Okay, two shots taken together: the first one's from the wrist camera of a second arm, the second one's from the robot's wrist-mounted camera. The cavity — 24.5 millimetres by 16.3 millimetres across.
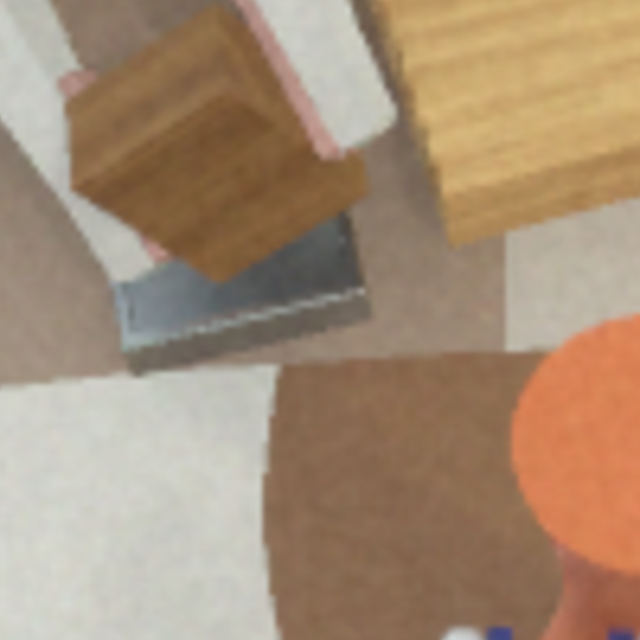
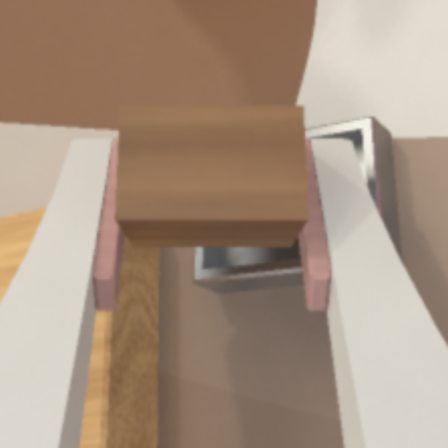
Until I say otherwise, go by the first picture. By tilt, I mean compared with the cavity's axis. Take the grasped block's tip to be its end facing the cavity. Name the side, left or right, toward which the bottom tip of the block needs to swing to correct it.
left

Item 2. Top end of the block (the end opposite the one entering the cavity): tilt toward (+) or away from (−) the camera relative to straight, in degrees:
-11°

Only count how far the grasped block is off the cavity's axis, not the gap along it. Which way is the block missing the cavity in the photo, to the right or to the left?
It's missing it to the right.
